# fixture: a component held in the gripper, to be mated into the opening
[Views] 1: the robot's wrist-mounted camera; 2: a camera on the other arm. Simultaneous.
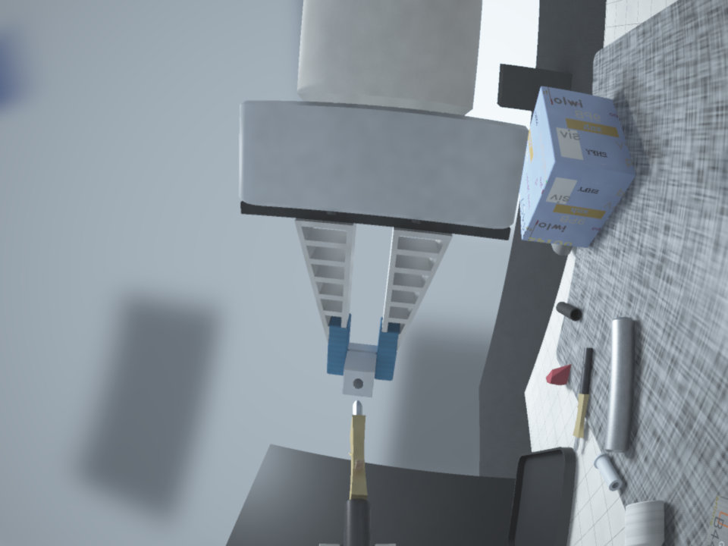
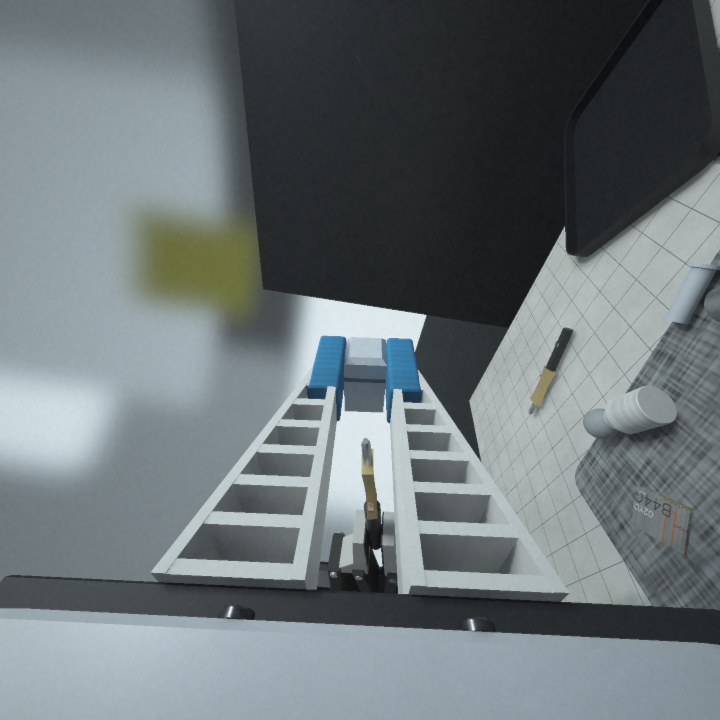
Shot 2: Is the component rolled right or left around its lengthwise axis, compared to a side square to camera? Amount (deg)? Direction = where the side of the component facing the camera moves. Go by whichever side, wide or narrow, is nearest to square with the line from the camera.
5° left
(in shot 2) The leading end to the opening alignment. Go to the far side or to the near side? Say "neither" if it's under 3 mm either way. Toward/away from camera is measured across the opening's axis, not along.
Far side
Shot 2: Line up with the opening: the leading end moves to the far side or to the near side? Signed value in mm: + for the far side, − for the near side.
5.3
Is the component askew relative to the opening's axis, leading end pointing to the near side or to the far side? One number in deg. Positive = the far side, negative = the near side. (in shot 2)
-1
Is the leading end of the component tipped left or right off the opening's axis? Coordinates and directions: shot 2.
Left
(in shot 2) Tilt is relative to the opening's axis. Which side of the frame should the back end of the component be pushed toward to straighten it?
Left
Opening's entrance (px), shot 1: (358, 383)
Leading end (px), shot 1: (357, 403)
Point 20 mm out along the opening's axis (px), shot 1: (353, 413)
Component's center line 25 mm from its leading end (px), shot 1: (357, 447)
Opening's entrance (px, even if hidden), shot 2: (364, 397)
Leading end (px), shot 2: (365, 440)
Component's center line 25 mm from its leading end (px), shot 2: (369, 476)
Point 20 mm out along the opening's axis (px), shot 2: (363, 432)
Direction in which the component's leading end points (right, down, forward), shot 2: [-0.08, -0.80, -0.60]
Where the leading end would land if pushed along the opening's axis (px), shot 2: (366, 407)
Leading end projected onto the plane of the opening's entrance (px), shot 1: (361, 375)
